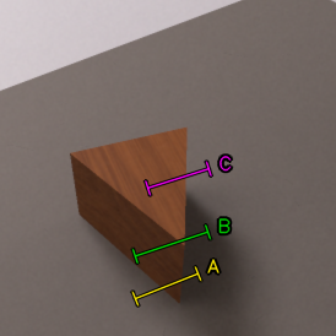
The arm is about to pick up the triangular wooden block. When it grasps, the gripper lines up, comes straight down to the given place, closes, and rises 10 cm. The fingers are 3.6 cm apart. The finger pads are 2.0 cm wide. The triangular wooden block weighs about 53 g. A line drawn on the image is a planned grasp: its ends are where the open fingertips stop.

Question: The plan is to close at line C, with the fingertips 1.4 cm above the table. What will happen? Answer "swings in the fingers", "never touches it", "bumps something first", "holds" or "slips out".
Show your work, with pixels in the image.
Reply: Open fingertips: [147, 188] and [208, 168]
Way in: a finger hits the triangular wooden block at [124, 108].
Answer: bumps something first
